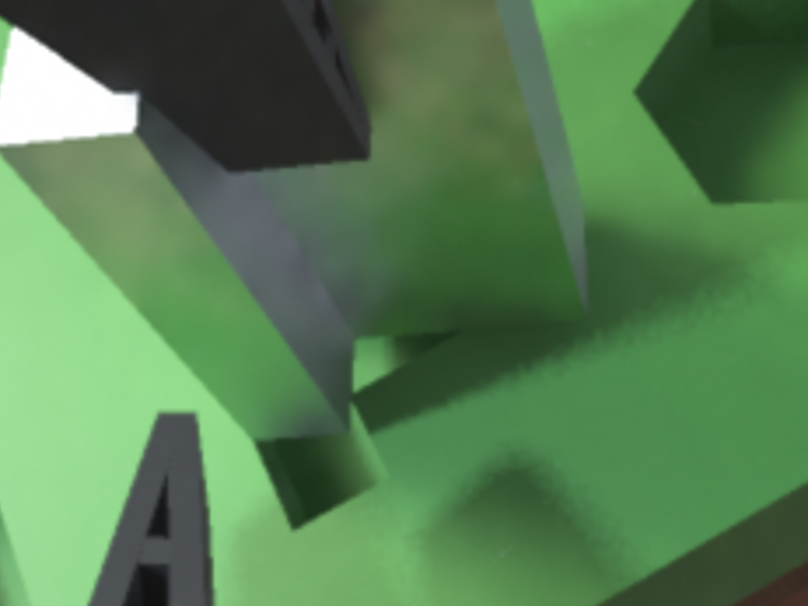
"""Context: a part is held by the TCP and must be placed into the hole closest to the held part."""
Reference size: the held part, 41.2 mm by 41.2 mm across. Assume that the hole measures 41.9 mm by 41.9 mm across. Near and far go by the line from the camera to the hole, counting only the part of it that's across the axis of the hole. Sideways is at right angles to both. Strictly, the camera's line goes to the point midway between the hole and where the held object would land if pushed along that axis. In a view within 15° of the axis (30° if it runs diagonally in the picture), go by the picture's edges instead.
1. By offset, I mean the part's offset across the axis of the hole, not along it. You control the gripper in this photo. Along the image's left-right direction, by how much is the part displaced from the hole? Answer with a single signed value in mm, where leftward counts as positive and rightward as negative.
-7 mm
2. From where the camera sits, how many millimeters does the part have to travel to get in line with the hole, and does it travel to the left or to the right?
7 mm, to the left
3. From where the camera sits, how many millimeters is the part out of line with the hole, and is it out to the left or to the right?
7 mm, to the right
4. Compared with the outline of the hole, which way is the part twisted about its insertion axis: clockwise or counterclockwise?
It's twisted clockwise.
